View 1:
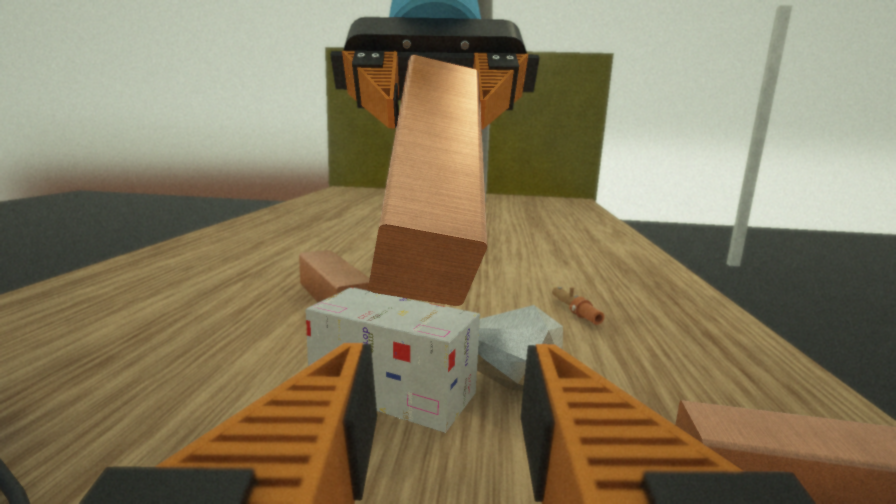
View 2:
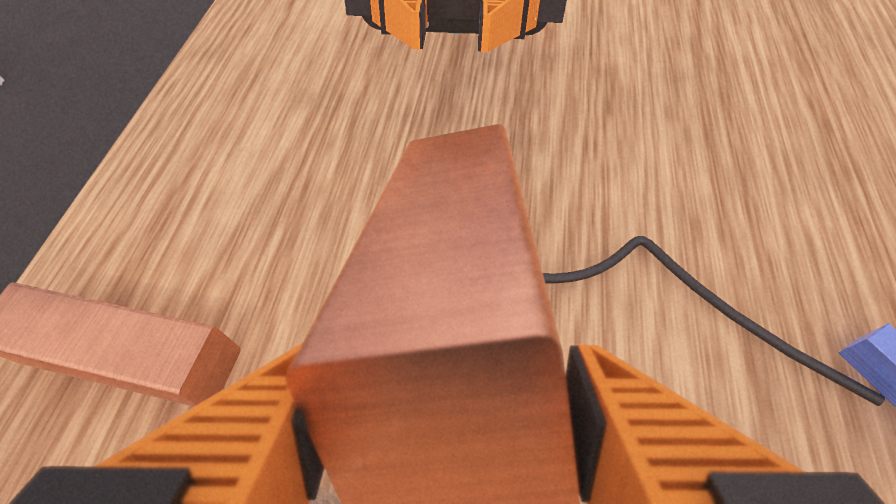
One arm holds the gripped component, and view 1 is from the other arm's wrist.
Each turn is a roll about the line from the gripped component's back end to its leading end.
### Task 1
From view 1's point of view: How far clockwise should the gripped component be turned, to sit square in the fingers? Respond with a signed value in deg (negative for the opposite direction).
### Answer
-12

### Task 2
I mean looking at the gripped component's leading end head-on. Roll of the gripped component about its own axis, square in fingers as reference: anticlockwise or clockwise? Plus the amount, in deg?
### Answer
12° clockwise

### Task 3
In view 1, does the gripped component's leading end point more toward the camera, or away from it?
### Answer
toward

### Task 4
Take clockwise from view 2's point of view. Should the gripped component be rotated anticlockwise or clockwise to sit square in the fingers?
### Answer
clockwise
